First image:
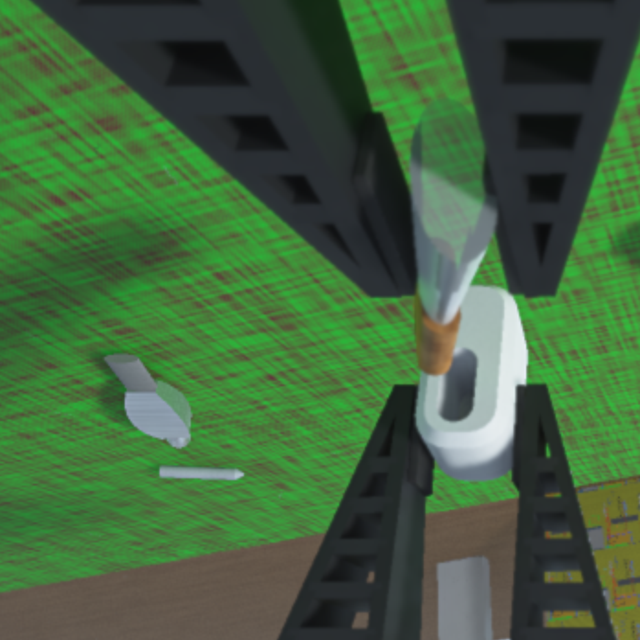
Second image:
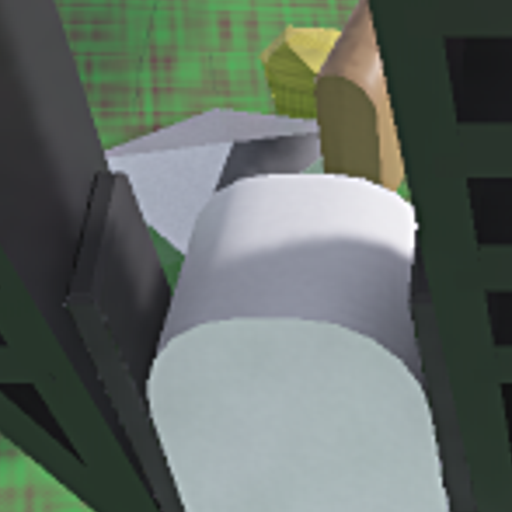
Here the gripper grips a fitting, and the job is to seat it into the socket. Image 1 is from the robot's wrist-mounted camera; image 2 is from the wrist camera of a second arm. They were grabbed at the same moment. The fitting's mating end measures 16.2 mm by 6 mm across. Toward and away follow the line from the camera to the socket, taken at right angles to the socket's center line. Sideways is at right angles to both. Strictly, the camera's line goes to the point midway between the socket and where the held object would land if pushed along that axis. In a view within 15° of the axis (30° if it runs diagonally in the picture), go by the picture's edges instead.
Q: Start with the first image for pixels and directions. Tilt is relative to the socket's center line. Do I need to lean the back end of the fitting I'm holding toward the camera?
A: No.
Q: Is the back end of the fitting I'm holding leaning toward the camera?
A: Yes.
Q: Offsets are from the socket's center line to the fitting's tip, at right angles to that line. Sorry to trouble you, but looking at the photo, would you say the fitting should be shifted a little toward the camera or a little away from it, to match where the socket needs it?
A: away
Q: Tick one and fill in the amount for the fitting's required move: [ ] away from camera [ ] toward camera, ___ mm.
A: Away from camera, 2 mm
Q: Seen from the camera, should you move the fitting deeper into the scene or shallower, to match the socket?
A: Deeper
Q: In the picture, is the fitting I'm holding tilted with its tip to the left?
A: Yes
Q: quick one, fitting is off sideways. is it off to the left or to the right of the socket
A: to the left
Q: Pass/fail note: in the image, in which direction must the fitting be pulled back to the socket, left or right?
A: Right
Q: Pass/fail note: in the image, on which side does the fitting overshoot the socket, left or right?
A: Left
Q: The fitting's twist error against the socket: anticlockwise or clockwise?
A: The twist error is anticlockwise.
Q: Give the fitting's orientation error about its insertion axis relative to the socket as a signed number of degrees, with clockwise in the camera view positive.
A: -9°
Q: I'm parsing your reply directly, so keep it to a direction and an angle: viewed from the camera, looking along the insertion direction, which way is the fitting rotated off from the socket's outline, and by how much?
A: counterclockwise 9°
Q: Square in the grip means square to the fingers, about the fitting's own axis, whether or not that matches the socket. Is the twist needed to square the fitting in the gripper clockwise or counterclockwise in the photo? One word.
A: clockwise
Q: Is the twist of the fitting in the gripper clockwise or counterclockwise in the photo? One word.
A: counterclockwise
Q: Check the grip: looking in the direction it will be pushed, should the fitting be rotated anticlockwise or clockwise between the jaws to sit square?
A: It should be rotated clockwise between the jaws.
